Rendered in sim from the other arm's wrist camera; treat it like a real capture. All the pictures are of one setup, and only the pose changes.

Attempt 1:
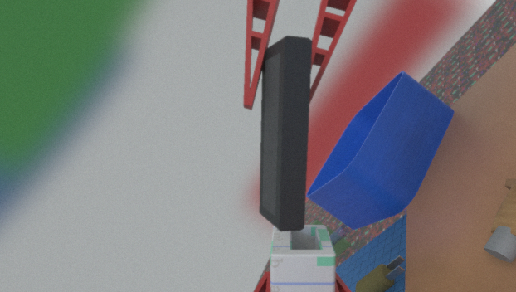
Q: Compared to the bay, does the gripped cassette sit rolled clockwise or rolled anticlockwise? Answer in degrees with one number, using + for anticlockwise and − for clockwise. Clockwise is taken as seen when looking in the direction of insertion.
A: +18.7
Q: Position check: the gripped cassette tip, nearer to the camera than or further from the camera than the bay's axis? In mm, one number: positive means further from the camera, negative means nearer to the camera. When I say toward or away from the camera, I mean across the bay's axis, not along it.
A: -14.2
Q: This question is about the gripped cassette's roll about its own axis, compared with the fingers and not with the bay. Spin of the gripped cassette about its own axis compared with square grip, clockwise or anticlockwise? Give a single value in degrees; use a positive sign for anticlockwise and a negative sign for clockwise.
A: +18.0

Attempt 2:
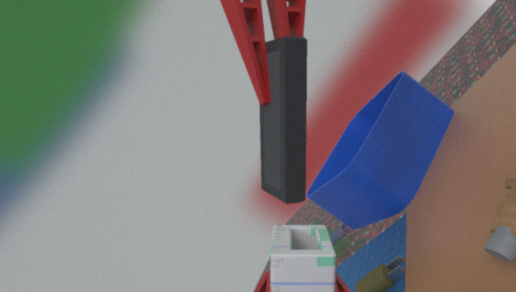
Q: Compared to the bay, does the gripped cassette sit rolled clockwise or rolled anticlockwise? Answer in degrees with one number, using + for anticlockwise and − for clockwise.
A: +25.4
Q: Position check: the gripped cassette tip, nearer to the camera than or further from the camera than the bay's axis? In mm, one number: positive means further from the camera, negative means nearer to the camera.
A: +12.8
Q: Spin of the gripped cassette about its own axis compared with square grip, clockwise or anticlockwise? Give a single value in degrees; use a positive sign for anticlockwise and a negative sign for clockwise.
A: 0.0

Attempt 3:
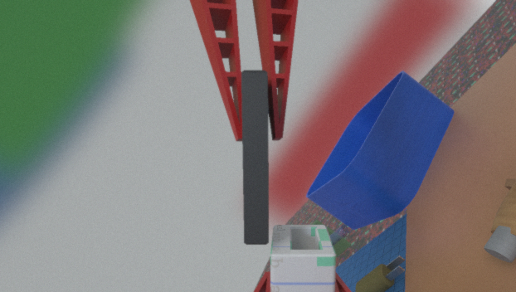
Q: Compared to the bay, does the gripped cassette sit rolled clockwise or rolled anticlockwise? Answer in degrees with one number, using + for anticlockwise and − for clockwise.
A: +2.2
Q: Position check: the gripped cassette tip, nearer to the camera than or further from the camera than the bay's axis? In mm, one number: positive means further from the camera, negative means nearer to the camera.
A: -2.2
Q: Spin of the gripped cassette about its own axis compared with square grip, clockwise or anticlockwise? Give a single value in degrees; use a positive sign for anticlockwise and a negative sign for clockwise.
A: -17.1

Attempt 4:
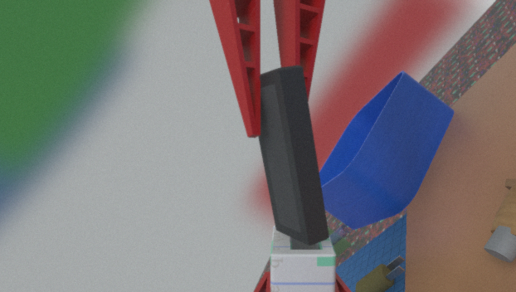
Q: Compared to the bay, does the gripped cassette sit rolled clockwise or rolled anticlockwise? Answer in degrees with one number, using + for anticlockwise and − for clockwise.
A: +28.9
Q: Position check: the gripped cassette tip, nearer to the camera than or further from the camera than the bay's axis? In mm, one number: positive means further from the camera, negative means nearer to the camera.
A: -5.4
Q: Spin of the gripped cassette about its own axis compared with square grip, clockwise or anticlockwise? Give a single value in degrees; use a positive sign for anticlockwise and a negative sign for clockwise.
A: -0.5

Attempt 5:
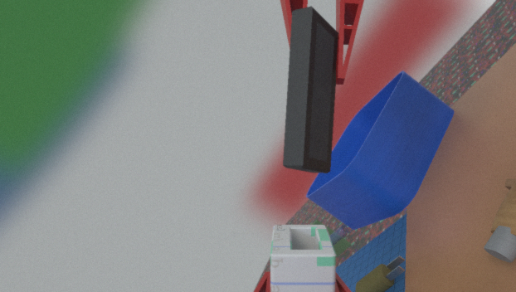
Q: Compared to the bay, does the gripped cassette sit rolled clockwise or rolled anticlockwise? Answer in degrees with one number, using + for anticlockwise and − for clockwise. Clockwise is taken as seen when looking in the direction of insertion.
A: -31.2
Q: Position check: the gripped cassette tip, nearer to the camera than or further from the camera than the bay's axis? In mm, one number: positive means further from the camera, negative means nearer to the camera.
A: +10.3
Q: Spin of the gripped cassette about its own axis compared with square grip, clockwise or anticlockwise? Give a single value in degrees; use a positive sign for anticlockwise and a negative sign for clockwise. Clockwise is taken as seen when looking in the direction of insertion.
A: -31.2

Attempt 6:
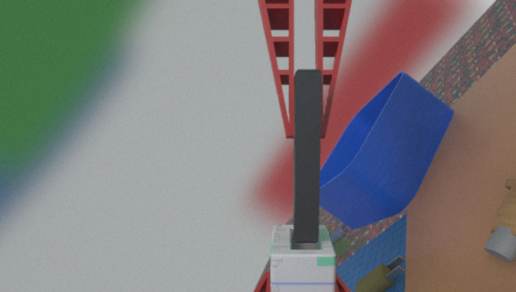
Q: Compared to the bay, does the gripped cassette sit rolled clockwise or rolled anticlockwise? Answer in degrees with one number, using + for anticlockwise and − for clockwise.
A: 0.0
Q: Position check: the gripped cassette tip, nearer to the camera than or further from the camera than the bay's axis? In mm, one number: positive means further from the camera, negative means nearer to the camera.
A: 0.0
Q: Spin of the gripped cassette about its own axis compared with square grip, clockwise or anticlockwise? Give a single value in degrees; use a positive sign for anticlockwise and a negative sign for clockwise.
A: 0.0

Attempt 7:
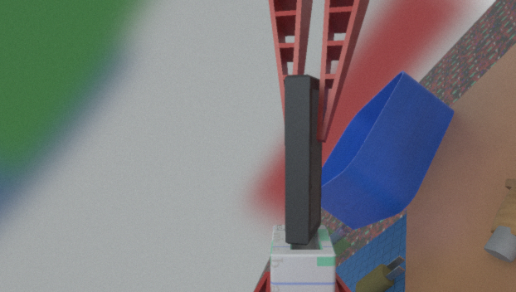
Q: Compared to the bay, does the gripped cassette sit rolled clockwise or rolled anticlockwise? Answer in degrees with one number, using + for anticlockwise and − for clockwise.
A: -15.8
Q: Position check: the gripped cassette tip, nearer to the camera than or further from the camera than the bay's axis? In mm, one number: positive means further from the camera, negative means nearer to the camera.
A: +2.4
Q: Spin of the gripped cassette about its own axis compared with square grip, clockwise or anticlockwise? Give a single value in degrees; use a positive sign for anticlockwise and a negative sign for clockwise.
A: 0.0

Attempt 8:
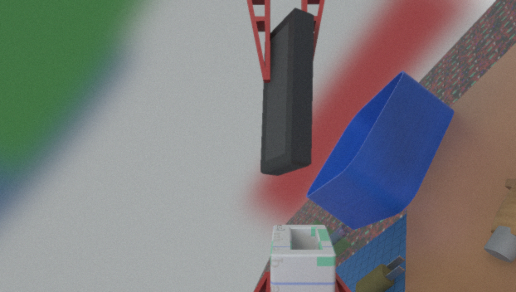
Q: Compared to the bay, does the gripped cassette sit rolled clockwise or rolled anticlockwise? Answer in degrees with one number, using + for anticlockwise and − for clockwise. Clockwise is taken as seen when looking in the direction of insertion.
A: +29.2
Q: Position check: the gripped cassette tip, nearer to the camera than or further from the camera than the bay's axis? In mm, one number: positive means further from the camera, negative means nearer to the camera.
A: +3.4
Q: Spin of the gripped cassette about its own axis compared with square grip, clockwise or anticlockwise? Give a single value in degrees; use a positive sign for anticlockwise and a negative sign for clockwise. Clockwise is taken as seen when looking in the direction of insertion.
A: +29.6
